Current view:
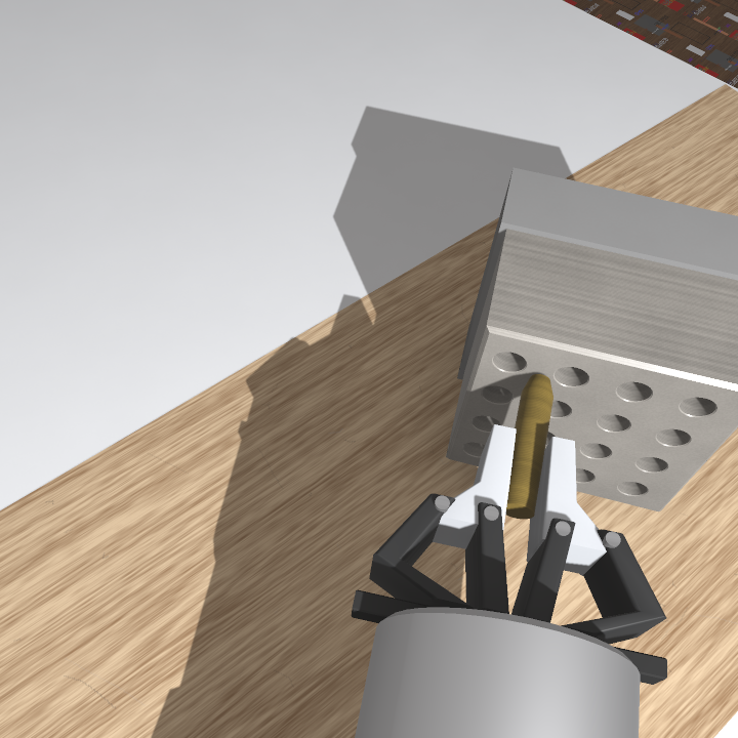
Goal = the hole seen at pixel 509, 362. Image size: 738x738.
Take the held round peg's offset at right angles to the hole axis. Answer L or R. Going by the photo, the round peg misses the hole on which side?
R

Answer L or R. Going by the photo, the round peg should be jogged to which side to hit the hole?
L

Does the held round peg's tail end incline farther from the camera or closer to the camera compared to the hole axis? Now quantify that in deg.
farther, 3 deg

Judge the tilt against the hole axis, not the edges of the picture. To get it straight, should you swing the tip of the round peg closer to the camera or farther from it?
farther

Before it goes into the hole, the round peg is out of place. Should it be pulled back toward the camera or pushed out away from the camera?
Pulled back

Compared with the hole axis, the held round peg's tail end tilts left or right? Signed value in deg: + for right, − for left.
-1

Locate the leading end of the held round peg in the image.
(540, 379)

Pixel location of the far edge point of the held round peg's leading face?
(539, 385)

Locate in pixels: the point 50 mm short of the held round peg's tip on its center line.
(517, 507)

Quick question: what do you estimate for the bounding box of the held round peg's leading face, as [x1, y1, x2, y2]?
[529, 374, 550, 385]

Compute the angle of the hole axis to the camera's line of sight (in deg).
54 deg

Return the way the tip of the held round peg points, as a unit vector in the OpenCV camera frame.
[0.26, -0.82, 0.51]

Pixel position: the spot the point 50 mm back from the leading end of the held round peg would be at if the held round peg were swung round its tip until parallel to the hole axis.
(520, 505)

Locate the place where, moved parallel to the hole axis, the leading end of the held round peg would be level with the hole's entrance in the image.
(540, 376)

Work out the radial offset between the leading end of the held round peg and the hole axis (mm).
12.8 mm
